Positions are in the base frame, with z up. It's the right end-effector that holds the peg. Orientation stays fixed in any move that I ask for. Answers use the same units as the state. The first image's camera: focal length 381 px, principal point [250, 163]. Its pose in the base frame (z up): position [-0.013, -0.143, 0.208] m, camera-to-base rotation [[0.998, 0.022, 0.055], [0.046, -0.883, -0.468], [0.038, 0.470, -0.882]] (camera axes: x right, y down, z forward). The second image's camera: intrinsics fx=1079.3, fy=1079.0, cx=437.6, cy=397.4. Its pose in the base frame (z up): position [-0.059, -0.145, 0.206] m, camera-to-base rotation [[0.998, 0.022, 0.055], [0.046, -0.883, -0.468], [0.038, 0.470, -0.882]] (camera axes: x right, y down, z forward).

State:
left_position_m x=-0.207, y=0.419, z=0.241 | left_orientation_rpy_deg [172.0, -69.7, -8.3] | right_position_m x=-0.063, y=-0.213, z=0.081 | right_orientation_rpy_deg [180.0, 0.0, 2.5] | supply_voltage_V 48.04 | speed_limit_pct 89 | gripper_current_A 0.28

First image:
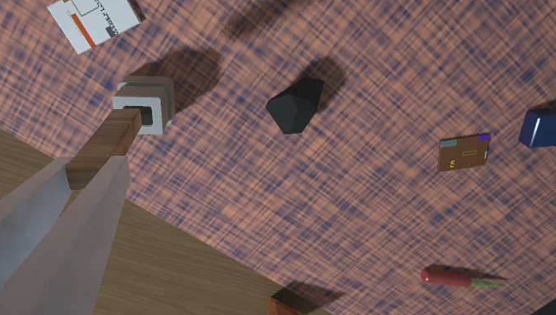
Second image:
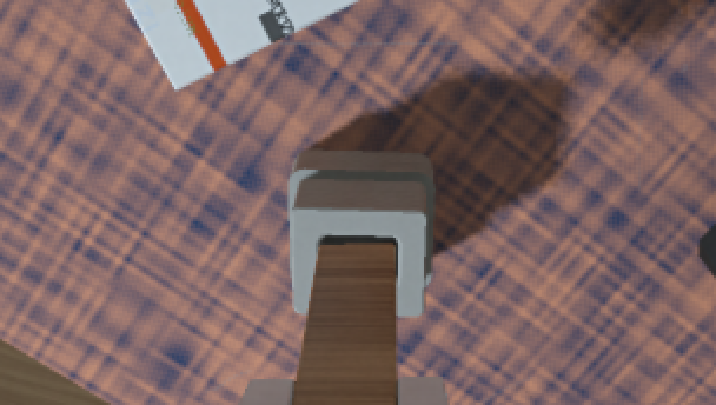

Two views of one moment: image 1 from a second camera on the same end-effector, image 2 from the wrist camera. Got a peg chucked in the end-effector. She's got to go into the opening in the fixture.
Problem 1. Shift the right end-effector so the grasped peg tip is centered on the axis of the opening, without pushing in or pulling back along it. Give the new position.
x=-0.063, y=-0.220, z=0.081
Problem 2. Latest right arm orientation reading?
[180.0, 0.0, 2.5]
